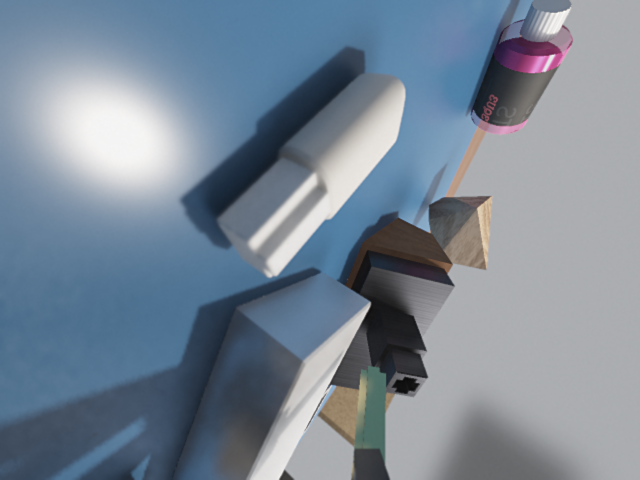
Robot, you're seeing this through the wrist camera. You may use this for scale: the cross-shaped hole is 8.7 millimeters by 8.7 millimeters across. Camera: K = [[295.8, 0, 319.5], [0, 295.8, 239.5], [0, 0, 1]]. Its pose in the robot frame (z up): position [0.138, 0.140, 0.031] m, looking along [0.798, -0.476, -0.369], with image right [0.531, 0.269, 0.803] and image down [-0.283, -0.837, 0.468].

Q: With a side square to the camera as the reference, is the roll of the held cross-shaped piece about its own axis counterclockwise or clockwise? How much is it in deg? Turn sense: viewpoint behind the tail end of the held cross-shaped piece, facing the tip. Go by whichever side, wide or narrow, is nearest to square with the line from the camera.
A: clockwise, 3°
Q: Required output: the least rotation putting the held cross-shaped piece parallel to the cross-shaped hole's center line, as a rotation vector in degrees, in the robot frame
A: [0, 12, 0]
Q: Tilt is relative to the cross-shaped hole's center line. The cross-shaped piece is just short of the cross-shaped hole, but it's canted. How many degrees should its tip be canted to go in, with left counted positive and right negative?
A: +10°
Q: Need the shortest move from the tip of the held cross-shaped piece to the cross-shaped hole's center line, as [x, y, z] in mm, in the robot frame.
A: [9.5, -9.9, 14.4]
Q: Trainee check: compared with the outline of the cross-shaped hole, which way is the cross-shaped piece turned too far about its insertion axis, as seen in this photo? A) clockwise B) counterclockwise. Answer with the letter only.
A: B
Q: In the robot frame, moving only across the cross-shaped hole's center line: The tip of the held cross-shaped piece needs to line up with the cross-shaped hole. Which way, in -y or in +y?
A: -y
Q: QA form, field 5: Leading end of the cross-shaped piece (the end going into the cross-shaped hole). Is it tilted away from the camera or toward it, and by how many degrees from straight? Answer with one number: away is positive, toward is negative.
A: 6°
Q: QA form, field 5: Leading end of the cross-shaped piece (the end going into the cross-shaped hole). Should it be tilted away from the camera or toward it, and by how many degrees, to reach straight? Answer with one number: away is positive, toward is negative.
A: -6°
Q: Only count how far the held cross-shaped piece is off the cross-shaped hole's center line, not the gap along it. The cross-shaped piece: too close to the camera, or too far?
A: Too close
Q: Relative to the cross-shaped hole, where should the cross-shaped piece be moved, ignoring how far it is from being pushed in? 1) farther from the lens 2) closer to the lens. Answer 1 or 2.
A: 1
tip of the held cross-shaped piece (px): [372, 375]
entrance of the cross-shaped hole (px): [405, 385]
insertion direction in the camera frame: [0.00, -0.49, 0.87]
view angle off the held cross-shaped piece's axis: 51°
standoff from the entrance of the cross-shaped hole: 6.1 mm
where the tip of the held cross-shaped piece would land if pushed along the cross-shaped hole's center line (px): [370, 358]
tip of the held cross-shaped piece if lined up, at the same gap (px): [410, 402]
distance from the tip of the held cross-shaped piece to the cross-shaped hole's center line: 19.9 mm
